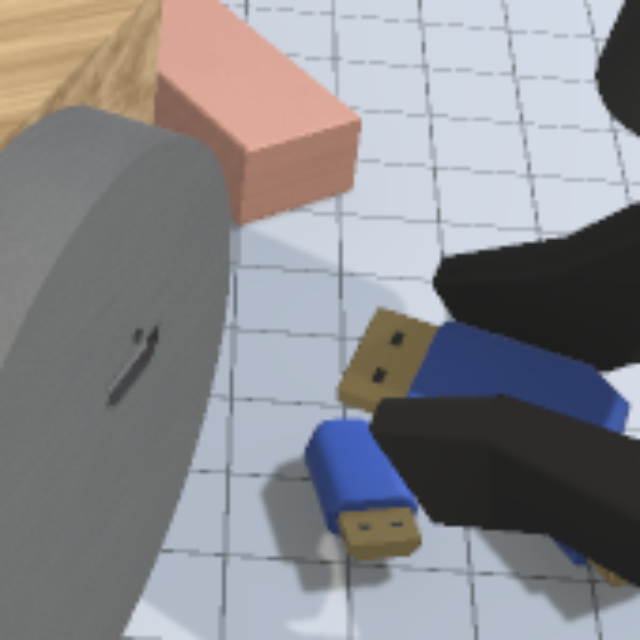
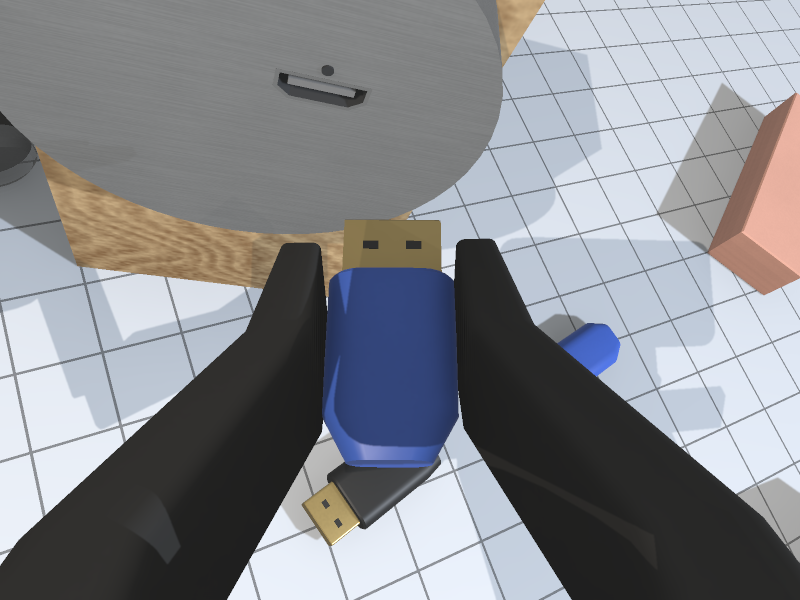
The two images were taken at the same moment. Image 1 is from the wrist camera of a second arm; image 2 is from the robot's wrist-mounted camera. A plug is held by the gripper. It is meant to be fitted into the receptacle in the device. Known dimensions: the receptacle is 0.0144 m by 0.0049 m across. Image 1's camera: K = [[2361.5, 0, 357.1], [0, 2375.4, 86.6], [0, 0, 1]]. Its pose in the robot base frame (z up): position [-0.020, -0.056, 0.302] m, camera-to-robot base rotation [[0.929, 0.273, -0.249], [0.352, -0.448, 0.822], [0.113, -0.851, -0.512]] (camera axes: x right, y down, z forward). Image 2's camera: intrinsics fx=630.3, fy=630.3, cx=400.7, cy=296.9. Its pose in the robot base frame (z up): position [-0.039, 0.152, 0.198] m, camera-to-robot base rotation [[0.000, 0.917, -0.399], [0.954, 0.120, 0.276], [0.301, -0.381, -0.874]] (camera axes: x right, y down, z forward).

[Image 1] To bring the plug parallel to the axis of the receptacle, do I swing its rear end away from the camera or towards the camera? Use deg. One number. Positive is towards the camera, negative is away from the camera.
0

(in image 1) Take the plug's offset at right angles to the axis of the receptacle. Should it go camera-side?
Yes.

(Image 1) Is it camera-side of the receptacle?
No.

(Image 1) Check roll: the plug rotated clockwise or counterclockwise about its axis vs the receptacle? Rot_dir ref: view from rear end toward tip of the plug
counterclockwise

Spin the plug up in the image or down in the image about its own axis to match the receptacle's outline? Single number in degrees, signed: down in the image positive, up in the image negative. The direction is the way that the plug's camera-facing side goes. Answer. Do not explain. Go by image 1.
-17

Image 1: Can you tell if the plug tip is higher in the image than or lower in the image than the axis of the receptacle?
higher

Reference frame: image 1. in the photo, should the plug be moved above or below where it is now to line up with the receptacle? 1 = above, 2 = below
2
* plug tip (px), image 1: (357, 357)
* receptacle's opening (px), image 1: (133, 368)
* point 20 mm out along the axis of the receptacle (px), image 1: (278, 417)
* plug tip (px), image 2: (392, 226)
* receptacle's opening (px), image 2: (321, 91)
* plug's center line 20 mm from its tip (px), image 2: (390, 354)
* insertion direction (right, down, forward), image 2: [0.00, -0.92, 0.40]
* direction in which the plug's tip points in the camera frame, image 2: [0.01, -0.92, 0.40]
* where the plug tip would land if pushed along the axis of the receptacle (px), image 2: (393, 90)
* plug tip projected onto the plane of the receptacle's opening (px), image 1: (172, 297)
